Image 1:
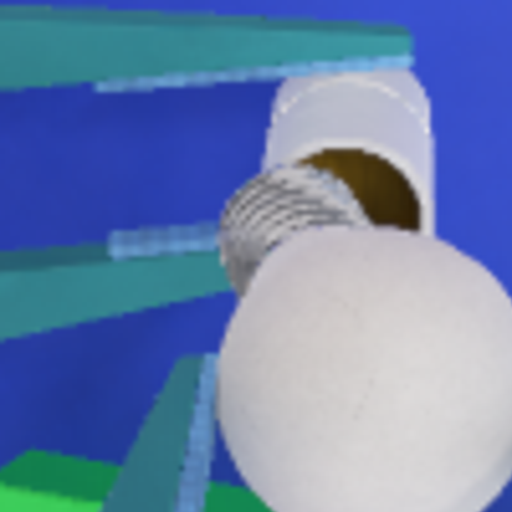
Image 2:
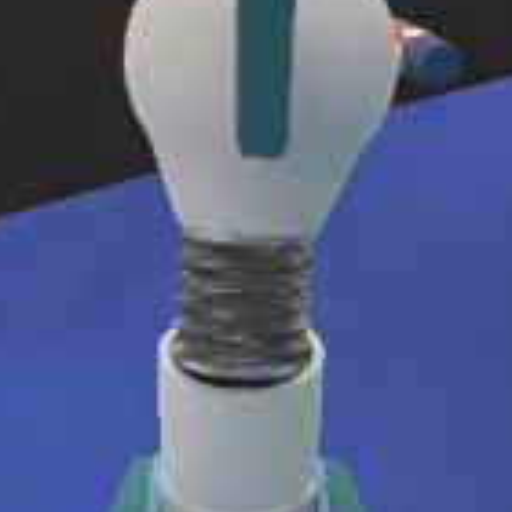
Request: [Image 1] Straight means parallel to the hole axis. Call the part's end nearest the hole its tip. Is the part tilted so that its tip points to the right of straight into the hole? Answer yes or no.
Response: no
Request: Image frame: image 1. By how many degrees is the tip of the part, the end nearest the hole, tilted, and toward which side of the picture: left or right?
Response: 17° to the left
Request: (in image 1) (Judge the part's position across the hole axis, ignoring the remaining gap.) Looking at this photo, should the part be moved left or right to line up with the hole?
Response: It should be moved right.
